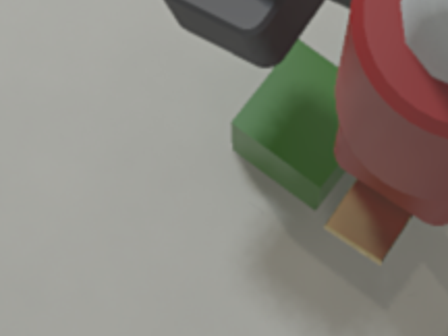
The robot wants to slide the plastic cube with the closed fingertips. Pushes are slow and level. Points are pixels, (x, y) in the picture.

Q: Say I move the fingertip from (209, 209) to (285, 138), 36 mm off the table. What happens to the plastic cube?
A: It slides along with almost no turn.
